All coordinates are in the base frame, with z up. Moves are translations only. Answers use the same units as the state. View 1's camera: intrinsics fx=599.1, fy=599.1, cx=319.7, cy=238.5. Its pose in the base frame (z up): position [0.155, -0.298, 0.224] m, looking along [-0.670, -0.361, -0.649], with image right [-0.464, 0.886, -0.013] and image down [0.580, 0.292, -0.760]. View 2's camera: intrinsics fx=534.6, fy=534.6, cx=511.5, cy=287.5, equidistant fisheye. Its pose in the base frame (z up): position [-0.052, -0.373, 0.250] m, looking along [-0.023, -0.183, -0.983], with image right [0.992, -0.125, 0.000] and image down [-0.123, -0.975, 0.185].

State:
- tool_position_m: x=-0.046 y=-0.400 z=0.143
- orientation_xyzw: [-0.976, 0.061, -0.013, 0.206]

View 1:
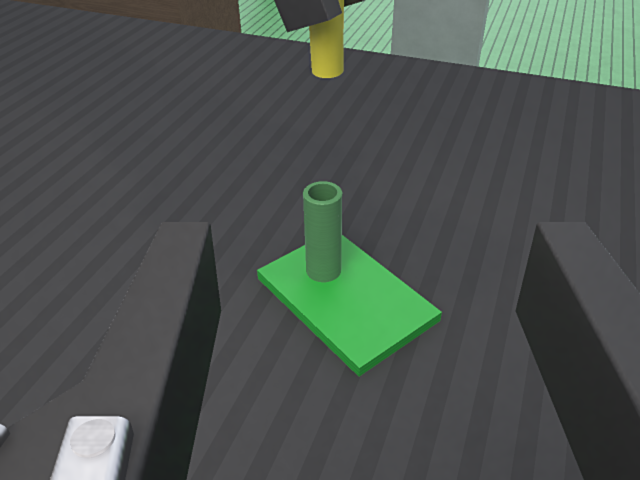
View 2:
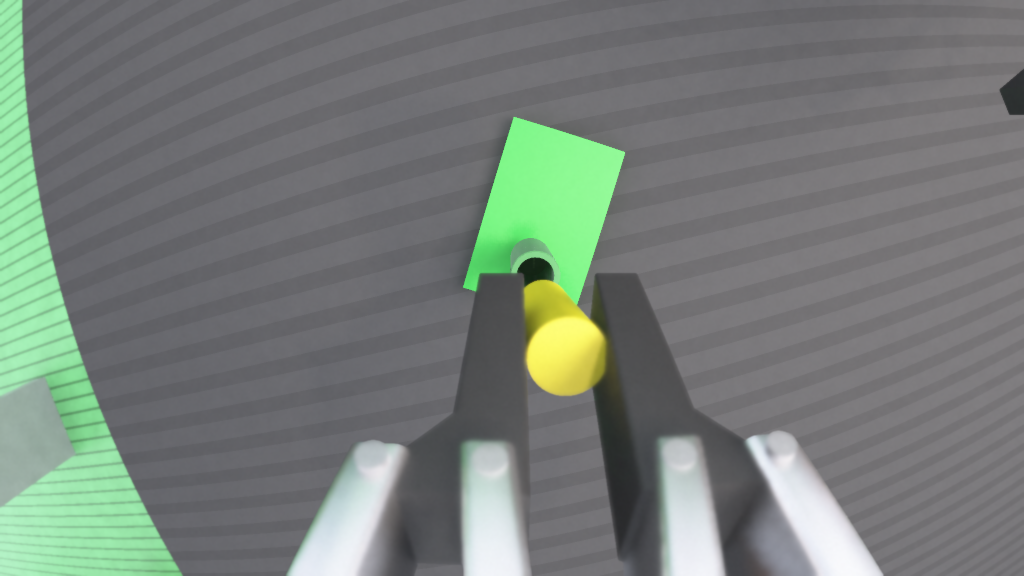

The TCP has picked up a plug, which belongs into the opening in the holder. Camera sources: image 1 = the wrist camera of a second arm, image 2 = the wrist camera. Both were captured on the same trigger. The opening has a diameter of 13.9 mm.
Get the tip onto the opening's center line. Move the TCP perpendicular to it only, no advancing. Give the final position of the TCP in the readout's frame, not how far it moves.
x=-0.046 y=-0.403 z=0.143
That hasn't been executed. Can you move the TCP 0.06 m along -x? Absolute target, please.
x=-0.106 y=-0.400 z=0.143
